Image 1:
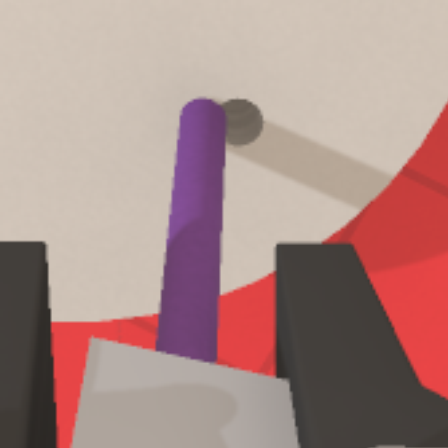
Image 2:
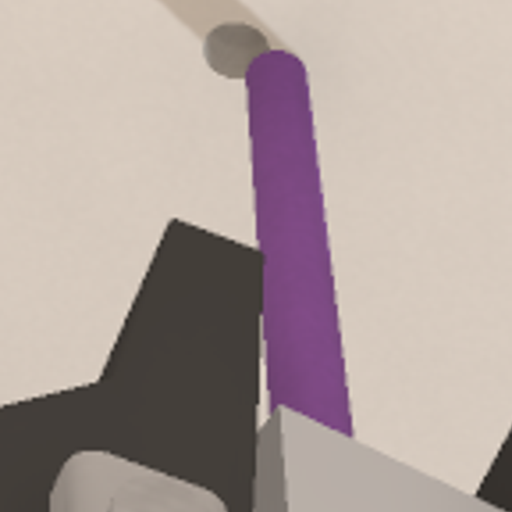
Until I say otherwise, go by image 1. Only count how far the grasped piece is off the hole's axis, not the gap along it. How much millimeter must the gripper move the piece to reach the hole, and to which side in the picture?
3.3 mm to the right
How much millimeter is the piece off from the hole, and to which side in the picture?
3.3 mm to the left
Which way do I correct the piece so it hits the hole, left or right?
right
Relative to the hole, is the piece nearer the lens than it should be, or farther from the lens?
Nearer
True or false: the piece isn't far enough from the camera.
True
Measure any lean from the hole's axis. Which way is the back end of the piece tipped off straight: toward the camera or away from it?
The back end is tipped away from the camera.
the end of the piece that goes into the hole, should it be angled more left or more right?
left
